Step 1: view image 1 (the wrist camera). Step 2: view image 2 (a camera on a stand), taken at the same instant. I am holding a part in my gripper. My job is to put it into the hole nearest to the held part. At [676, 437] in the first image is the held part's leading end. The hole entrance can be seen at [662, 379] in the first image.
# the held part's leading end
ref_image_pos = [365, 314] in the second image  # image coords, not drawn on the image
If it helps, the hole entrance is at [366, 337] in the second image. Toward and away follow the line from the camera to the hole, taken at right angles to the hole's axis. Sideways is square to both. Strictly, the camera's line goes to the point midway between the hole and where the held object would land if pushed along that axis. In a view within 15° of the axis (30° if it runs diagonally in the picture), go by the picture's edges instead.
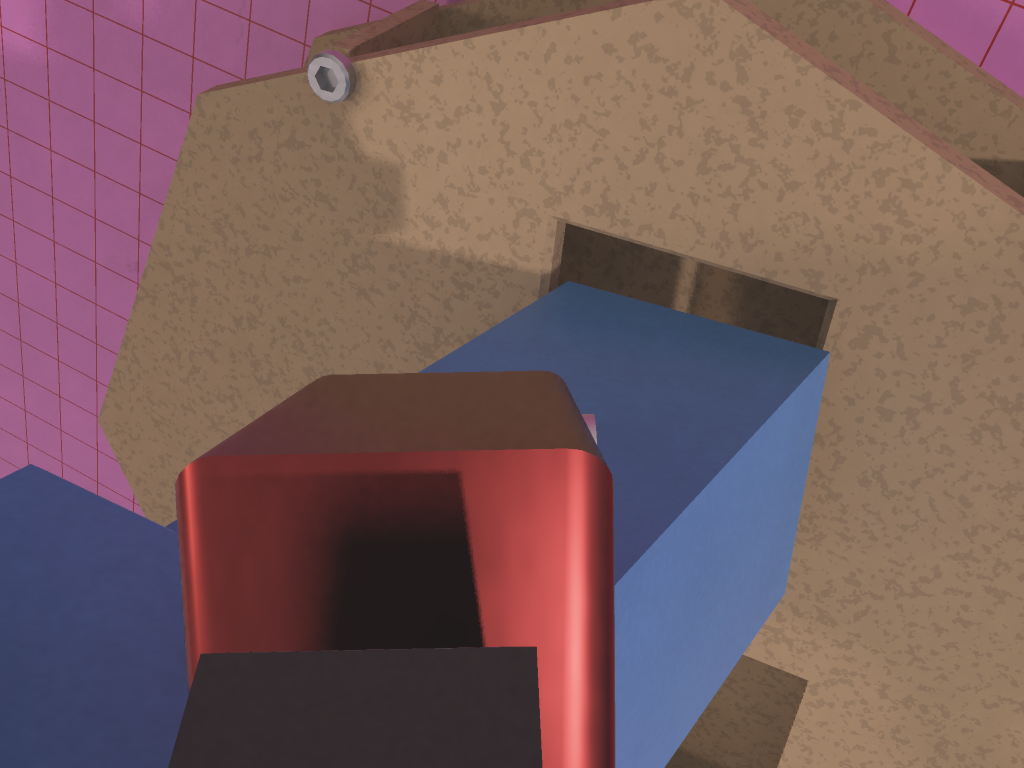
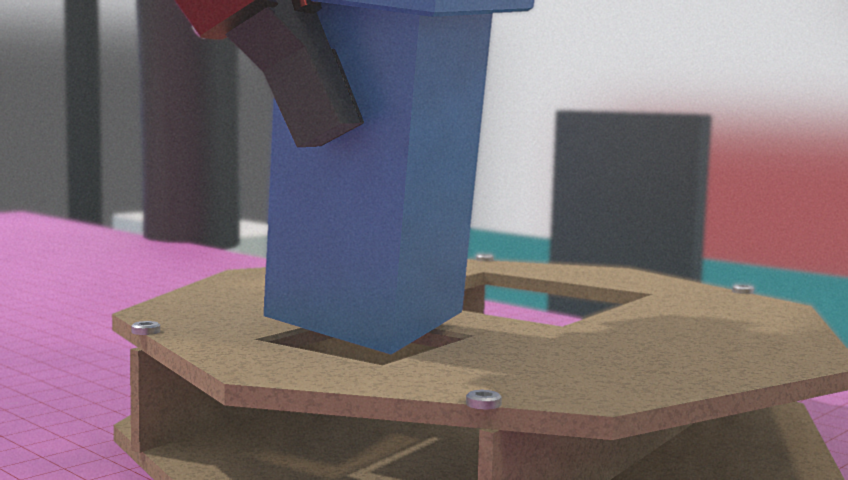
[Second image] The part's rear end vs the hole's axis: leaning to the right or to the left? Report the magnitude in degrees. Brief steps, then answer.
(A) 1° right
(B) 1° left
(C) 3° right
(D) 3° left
Tip at [365, 314]
50 mm back along its center line: [380, 111]
If it were straight, that would be at [369, 107]
The difference has a component of 11.5 px to the right
At about 4.28 px/mm, that's 11.5 / 4.28 = 2.7 mm
Its rear end leans asin(2.7 / 50) = 3° that way, so its tip points to the left
=> C
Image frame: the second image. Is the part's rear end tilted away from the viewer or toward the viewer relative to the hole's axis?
Toward
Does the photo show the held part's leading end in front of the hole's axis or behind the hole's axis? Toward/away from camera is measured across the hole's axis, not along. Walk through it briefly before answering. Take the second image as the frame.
The second image: tip at [365, 314], hole at [366, 337]
The first image: tip at [676, 437], hole at [662, 379]
Let g be the gap along the axis, d the offset away from the second image's camera, and s the offset to the right in the second image
s ≈ -0.4 mm
In the second image it looks 5.7 mm out along the axis: 0.97 g + 0.22 d = 5.7
In the first image it looks 5.8 mm across the axis (right is positive): 0.82 d - 0.57 s = 5.8
Solving: g = 4.3 mm, d = 6.8 mm
=> Behind
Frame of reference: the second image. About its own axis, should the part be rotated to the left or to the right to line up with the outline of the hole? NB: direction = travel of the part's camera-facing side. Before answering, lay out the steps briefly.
Across its tip, its midline runs from [306, 297] to [428, 332]
Matched to the hole, that would run from [310, 295] to [424, 334]
So it's rolled about 6° to the right
=> Left
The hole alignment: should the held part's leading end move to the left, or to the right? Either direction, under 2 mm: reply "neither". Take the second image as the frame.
neither
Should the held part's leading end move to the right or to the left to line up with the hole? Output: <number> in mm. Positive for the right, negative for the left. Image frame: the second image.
0.4
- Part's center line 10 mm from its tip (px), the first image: [642, 470]
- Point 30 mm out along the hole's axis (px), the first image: [575, 510]
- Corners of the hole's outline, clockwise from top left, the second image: [260, 339], [354, 315], [469, 335], [381, 363]
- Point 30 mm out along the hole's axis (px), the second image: [369, 212]
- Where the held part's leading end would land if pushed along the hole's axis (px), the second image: [365, 331]
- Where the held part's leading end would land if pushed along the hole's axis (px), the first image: [686, 420]
